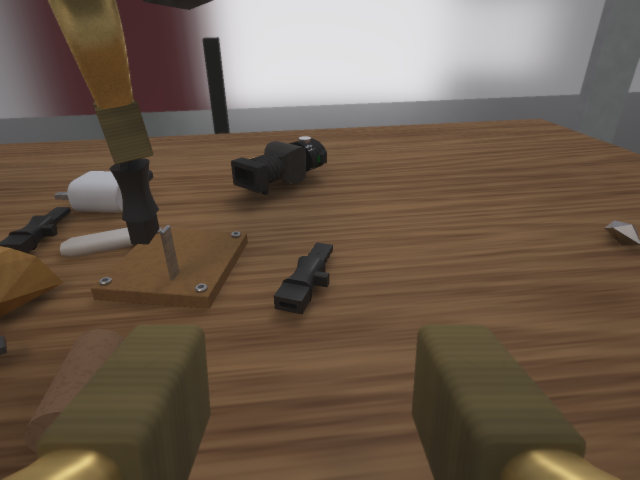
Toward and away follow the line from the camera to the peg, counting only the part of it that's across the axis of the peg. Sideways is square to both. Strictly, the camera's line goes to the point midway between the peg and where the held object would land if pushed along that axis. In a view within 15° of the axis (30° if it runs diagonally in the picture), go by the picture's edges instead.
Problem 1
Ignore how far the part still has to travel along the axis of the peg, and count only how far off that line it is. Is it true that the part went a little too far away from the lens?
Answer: No

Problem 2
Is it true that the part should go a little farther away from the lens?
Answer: Yes

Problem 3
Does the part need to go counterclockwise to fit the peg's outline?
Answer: No

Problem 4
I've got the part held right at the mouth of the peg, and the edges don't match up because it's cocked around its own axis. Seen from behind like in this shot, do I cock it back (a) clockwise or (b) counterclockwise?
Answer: a

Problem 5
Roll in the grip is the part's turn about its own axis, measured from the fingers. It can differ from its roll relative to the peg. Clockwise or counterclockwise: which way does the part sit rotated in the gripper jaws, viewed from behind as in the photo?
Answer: Clockwise

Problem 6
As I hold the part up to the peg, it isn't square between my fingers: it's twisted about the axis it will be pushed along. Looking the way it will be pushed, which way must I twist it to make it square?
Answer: Counterclockwise

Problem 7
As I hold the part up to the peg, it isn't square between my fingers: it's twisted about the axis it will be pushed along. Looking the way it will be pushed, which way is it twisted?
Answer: Clockwise

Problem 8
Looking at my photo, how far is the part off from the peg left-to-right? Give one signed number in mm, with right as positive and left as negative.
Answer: -9.5 mm

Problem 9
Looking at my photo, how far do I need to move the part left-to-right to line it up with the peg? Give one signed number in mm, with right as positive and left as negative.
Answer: +9.5 mm
